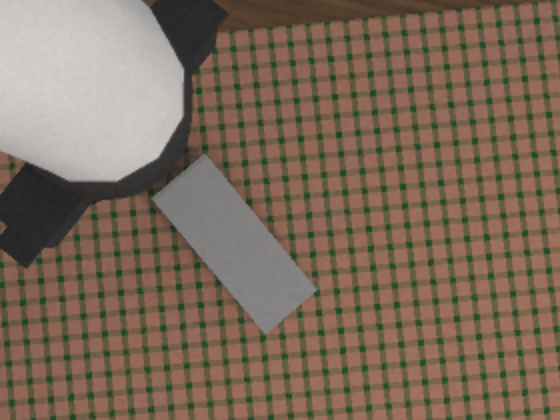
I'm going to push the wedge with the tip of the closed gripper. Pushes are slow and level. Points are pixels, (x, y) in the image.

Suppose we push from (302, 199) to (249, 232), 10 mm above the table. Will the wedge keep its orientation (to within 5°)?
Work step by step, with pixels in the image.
In the image, it goes mostly left.
The center of mass is at (220, 227).
The push's line passes below the center of mass.
Pushing left, below the center of mass, turns it clockwise.
Answer: No.
